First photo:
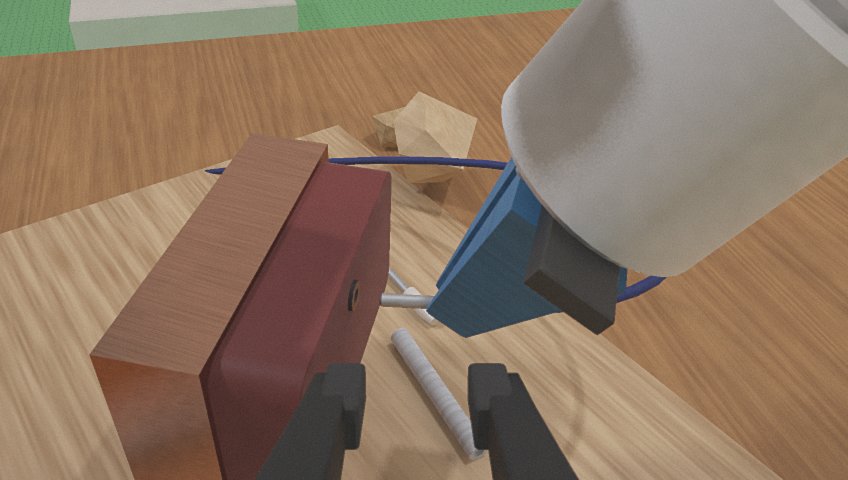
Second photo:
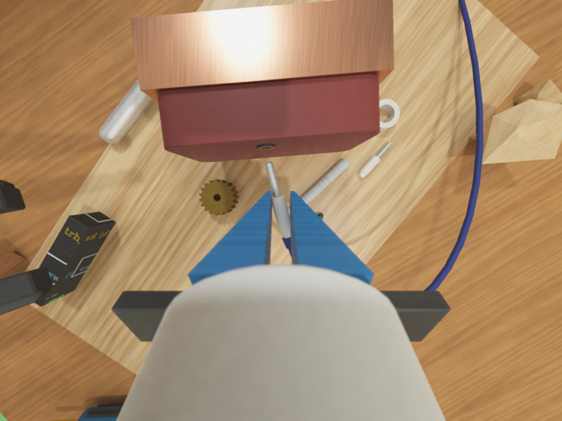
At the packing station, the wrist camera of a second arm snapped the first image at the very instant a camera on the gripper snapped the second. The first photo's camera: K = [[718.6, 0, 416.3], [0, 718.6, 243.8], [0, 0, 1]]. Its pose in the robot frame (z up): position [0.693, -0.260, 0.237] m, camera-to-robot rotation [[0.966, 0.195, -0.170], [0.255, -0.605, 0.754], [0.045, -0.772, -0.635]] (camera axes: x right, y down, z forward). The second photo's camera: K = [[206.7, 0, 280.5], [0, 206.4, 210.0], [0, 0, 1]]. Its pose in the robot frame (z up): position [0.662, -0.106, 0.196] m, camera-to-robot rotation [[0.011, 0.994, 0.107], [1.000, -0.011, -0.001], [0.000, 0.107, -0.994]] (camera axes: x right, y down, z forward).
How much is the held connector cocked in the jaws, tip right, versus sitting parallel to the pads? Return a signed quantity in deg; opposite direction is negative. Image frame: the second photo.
-14

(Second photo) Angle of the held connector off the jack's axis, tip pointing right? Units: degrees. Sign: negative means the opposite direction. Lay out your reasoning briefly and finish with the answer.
Tip at (268, 162)
30 mm back along its center line: (283, 219)
If it were straight, that would be at (273, 220)
The difference has a component of 10.1 px right
At about 1.92 px/mm, that's 10.1 / 1.92 = 5.3 mm
Its rear end leans asin(5.3 / 30) = 10° that way, so its tip points left
=> -10

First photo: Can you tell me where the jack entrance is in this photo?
(355, 295)

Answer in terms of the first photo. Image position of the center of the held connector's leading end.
(379, 299)

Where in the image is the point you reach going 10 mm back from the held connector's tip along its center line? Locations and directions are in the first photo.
(413, 301)

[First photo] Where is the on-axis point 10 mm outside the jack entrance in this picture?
(388, 301)

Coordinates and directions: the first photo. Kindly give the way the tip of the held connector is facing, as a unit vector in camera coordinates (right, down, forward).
[-1.00, -0.05, -0.02]

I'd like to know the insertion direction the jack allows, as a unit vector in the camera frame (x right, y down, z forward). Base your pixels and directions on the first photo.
[-0.98, -0.16, 0.12]

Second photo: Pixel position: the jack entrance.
(266, 148)

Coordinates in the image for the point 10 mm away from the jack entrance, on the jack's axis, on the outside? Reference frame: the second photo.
(267, 168)

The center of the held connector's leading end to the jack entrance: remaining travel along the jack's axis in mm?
7.1 mm

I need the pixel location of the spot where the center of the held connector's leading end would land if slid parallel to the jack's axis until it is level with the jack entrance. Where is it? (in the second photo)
(267, 148)

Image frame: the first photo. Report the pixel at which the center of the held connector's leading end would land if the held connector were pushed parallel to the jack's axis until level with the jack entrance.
(356, 295)
